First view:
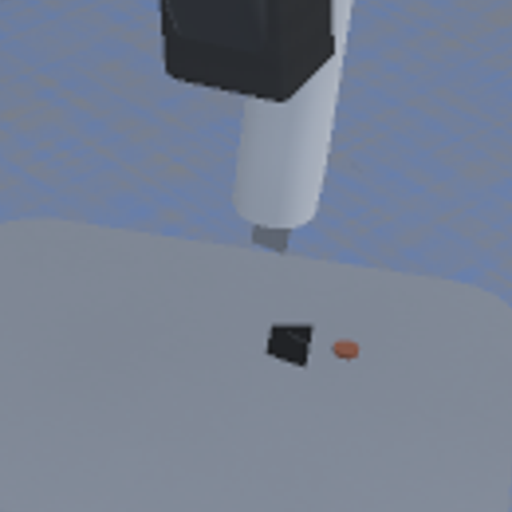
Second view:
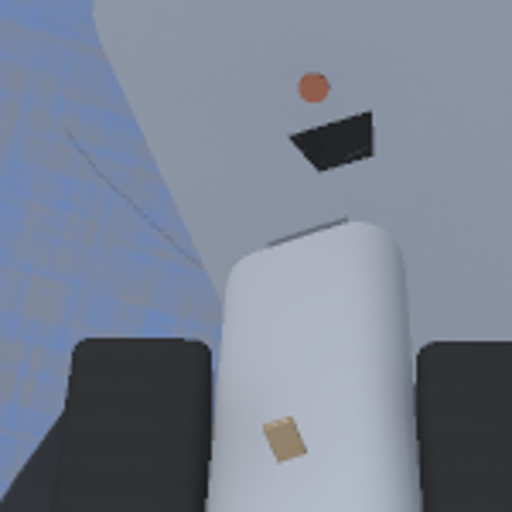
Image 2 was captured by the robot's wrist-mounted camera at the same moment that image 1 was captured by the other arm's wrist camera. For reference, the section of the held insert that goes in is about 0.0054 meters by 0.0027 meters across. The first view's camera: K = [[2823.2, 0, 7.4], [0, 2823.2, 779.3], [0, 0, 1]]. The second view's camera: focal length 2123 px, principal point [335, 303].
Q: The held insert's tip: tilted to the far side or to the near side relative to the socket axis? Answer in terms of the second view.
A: far side
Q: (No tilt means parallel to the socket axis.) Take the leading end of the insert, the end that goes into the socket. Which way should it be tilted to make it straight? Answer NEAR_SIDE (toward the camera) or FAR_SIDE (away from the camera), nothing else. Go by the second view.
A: NEAR_SIDE
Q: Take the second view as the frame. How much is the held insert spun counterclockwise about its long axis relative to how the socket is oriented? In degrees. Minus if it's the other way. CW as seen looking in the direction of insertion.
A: -1
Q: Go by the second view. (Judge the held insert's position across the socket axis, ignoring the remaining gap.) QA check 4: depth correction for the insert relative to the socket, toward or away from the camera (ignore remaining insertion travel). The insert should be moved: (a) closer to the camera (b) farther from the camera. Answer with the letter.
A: a
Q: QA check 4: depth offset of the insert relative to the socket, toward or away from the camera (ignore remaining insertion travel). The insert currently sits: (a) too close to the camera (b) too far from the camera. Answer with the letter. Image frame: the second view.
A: b
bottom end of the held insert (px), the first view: [272, 230]
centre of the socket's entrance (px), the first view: [289, 342]
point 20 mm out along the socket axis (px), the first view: [325, 113]
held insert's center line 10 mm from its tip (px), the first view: [288, 121]
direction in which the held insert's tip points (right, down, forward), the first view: [-0.04, 0.65, 0.76]
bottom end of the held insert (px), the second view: [315, 246]
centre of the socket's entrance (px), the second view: [337, 143]
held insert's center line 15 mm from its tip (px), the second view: [314, 364]
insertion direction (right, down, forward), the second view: [0.09, -0.51, 0.86]
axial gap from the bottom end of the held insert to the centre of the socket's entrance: 9 mm
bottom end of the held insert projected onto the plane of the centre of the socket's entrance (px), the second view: [328, 183]
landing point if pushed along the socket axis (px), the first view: [258, 325]
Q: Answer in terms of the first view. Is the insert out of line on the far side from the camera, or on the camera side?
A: On the far side from the camera, 2 mm.
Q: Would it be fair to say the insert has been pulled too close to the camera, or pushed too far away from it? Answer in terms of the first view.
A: pushed
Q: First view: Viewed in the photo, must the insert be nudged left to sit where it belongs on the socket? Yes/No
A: No
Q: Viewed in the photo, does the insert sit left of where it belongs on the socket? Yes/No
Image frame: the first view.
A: Yes
